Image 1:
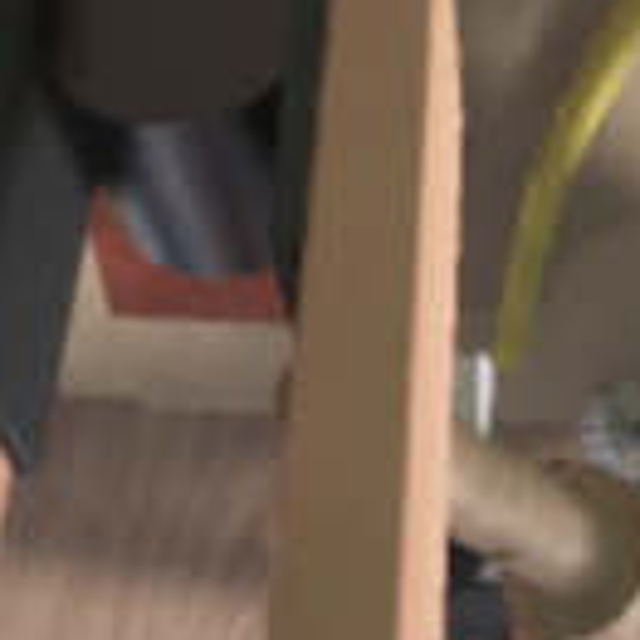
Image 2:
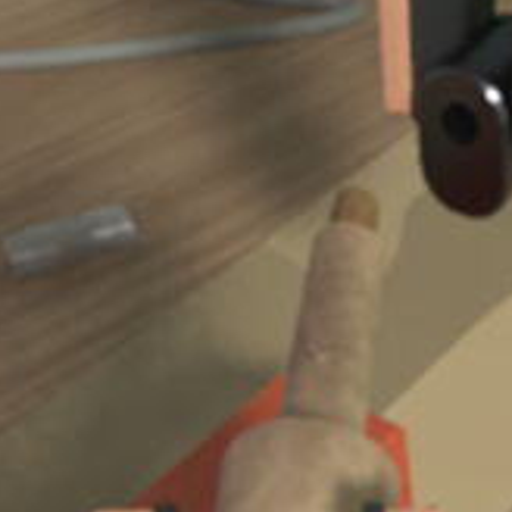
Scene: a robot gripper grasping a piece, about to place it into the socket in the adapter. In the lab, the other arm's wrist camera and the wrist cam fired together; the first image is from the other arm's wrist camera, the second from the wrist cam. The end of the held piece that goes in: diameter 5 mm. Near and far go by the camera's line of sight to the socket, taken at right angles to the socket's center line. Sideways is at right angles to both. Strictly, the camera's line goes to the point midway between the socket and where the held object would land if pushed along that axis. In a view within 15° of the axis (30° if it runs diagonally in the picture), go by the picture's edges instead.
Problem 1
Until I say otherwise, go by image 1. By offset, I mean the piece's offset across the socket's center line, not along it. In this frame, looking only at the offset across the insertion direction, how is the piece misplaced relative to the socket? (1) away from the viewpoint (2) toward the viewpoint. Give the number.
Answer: 2
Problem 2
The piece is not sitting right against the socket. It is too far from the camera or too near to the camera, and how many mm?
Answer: Too near to the camera, by 3 mm.
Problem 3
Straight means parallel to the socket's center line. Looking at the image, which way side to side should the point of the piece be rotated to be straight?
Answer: Right
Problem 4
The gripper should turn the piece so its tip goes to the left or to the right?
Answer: So the tip goes to the right.
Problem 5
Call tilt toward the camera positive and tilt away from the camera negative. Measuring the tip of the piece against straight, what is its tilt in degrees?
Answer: -11°
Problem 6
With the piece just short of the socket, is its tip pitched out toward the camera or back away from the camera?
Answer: Back away from the camera
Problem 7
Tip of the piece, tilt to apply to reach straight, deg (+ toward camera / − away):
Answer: 11°
